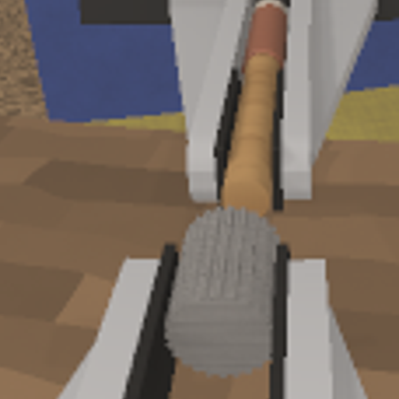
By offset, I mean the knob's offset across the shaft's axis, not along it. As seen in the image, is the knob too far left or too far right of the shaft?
Too far left
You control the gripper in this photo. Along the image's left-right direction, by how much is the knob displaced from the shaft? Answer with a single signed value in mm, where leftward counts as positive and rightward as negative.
+1 mm
